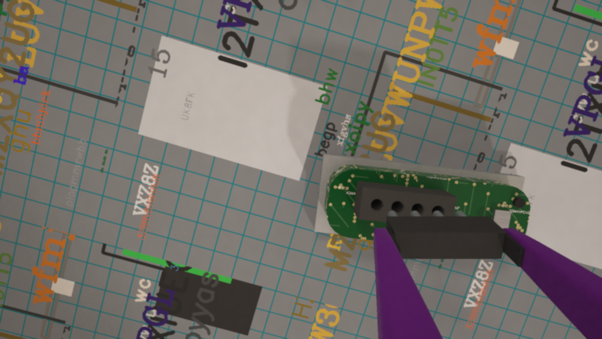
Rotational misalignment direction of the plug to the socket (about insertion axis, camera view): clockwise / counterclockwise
counterclockwise

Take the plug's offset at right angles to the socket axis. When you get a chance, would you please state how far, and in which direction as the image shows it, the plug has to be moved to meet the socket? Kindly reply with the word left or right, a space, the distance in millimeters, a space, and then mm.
left 3.0 mm

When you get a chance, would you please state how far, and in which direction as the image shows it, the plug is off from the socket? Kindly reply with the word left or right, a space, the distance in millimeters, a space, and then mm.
right 3.0 mm

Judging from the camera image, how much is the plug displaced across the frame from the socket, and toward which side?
3.0 mm toward the right

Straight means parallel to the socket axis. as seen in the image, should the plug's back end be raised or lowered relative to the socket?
it should be raised.

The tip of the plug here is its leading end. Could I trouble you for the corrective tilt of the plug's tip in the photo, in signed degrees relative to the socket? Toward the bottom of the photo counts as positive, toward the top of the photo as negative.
+8°

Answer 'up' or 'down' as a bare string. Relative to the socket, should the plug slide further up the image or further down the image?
down

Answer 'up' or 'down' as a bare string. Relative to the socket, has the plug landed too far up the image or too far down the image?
up

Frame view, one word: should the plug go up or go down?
down
